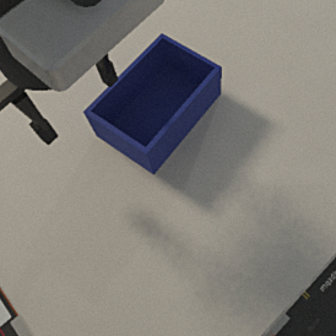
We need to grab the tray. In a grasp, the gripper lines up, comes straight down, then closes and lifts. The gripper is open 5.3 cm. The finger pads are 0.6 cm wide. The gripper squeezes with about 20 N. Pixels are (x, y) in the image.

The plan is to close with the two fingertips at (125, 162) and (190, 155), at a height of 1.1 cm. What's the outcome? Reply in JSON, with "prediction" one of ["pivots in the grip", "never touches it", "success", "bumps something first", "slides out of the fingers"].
{"prediction": "slides out of the fingers"}
